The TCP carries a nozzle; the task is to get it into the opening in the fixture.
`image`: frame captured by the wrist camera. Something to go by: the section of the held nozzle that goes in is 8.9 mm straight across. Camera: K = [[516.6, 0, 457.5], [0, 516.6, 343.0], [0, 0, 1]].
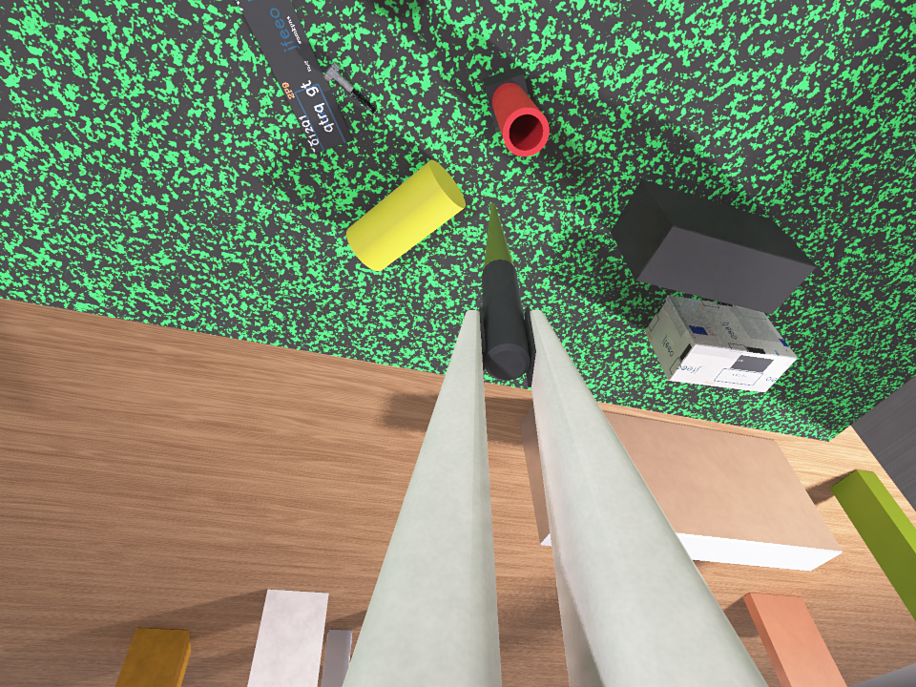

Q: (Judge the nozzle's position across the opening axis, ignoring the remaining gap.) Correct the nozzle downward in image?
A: No
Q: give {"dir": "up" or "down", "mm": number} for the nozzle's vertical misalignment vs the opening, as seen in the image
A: {"dir": "down", "mm": 21}
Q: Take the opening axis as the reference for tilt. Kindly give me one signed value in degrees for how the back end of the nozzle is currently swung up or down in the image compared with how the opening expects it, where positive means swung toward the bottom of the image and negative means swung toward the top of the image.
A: +2°
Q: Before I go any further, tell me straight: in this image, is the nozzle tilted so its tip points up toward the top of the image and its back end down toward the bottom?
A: Yes
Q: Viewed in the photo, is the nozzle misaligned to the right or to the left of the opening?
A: Left
